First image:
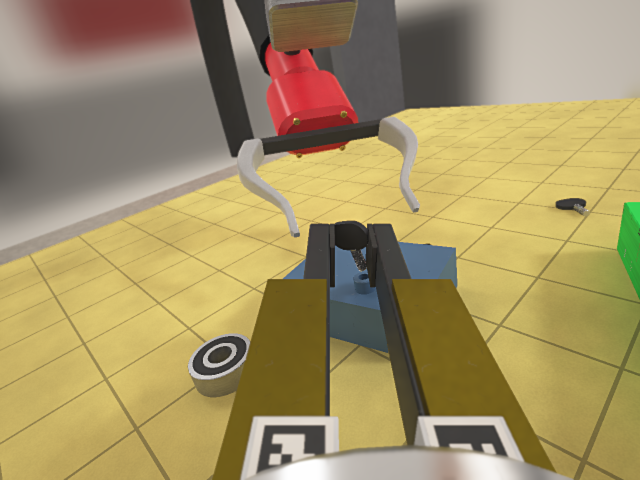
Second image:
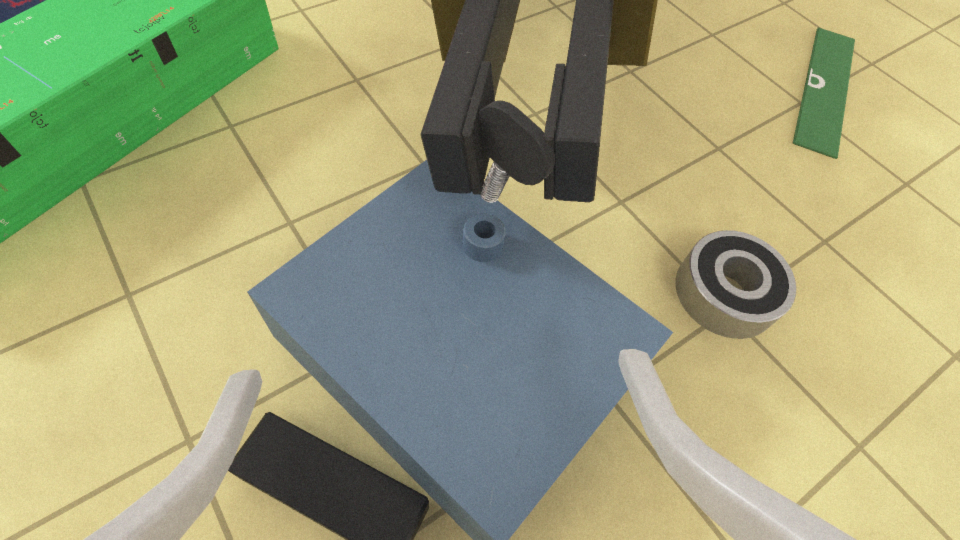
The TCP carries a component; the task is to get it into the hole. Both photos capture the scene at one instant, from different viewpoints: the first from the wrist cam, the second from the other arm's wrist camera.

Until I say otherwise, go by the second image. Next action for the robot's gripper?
Tilt the component's back end 12 degrees left, pivoting on its tip. Shift the component 5.0 mm towards the camera. Then guide it straight in.
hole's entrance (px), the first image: (363, 276)
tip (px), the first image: (363, 268)
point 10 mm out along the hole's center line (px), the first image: (360, 259)
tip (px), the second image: (489, 195)
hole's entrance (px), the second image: (484, 229)
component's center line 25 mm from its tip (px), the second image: (522, 125)
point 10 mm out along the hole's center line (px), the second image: (488, 205)
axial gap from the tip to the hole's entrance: 7.7 mm
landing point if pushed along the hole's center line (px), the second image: (486, 213)
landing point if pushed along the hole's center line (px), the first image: (365, 281)
